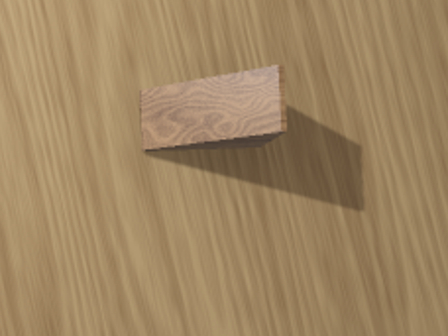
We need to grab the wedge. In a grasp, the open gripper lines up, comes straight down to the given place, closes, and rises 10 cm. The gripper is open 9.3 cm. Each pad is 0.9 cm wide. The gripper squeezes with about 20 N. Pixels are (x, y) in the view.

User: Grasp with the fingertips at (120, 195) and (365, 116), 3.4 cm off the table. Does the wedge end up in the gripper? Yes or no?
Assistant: No
